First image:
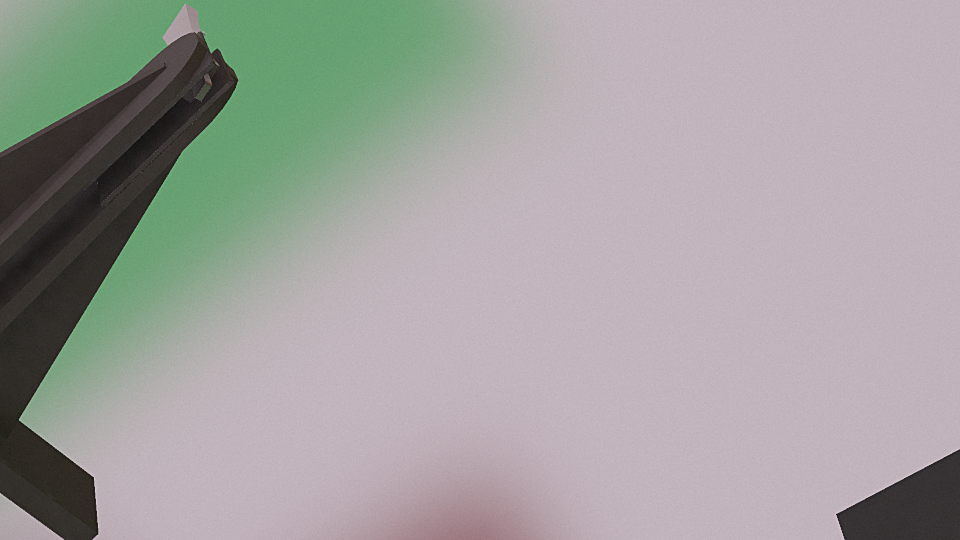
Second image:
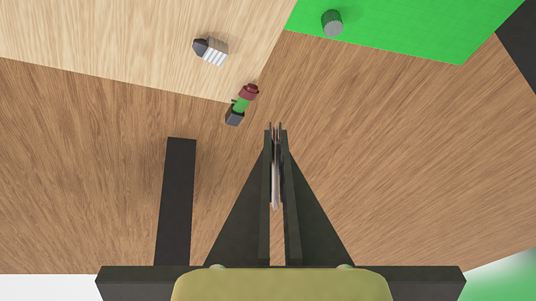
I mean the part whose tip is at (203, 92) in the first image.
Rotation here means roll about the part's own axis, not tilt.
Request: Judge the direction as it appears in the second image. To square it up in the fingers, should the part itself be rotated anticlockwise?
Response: no
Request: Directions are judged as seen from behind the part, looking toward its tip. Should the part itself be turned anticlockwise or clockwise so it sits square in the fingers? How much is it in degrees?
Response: 12 deg anticlockwise
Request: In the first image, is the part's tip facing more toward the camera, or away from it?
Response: toward
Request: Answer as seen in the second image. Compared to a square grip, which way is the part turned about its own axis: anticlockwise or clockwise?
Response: anticlockwise
